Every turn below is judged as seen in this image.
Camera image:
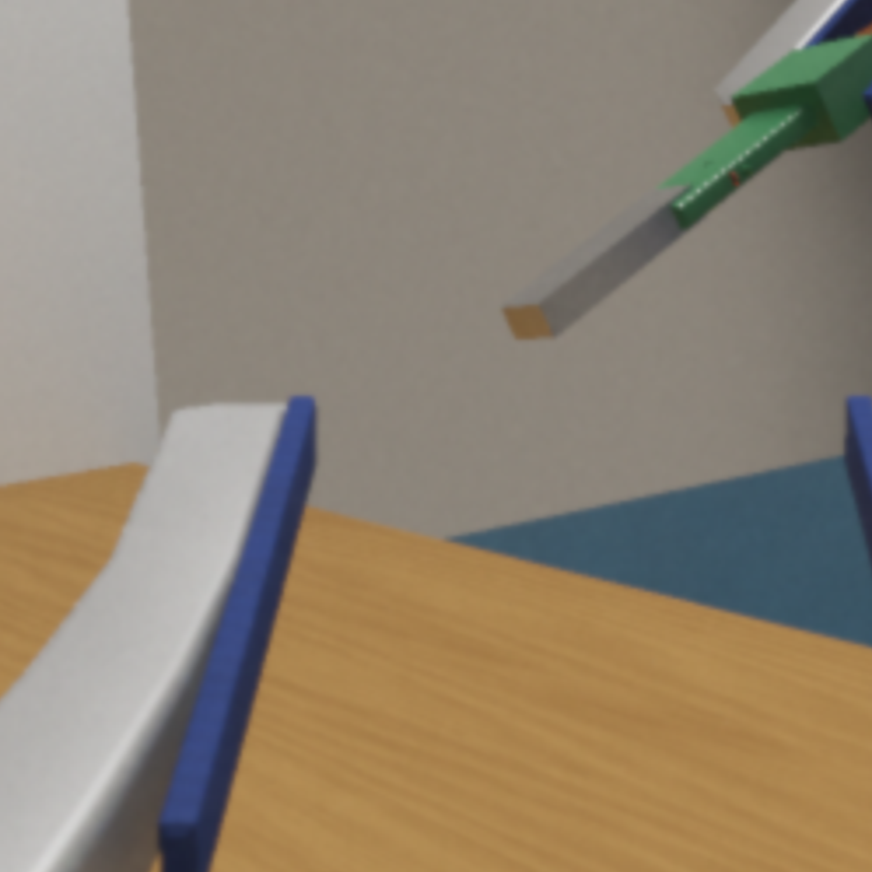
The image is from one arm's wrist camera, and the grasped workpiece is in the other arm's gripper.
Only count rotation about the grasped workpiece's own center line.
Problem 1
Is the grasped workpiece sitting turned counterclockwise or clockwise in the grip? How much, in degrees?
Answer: counterclockwise, 8°
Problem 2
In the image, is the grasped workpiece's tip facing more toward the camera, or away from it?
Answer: toward
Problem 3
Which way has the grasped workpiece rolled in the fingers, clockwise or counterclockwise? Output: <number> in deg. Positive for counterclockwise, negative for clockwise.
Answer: 8
